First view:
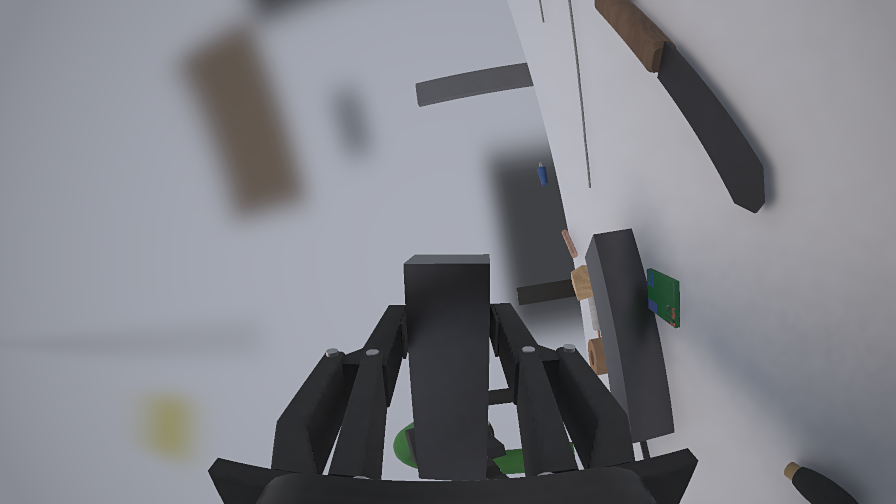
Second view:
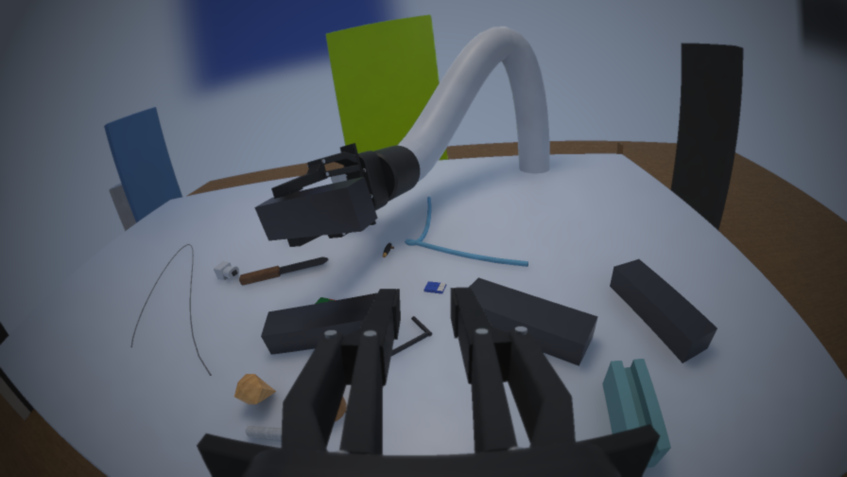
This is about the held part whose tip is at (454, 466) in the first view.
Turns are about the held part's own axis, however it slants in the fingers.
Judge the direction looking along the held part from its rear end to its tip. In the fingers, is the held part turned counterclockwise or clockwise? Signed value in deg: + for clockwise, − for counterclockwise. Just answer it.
6
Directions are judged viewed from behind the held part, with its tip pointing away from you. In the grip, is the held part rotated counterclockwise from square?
No
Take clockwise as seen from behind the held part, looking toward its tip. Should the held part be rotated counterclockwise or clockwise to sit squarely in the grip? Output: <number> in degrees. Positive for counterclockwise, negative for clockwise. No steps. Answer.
6
